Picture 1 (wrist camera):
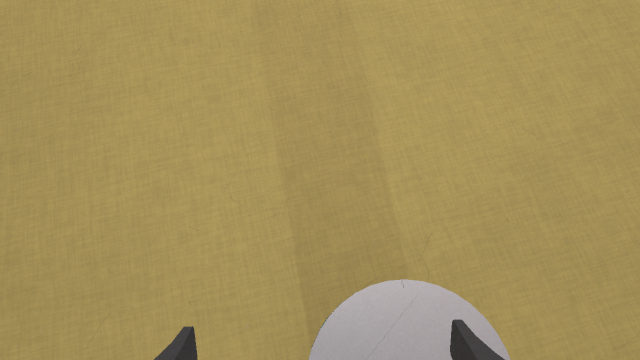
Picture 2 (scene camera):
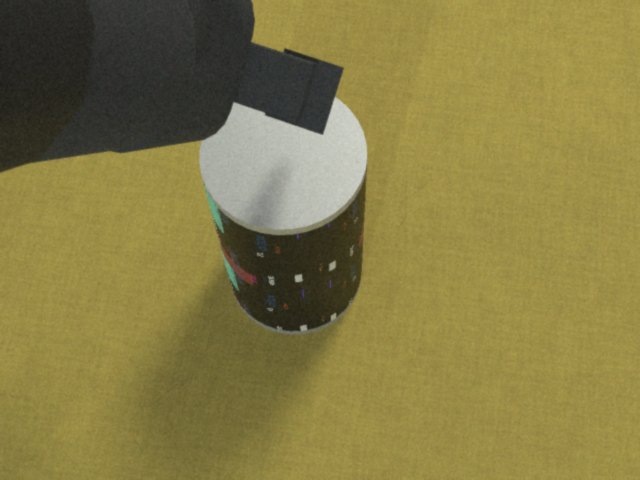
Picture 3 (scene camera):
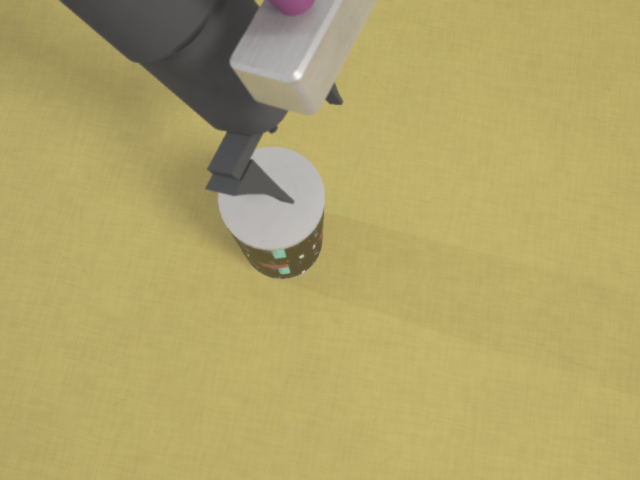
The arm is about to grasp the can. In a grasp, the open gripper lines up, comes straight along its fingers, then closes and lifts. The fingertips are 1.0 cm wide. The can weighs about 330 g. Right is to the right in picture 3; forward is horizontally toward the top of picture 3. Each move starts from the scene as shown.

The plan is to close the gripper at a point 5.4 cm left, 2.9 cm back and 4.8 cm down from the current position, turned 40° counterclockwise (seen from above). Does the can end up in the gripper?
No

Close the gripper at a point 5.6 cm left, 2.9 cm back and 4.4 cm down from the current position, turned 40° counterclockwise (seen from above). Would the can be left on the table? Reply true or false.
true
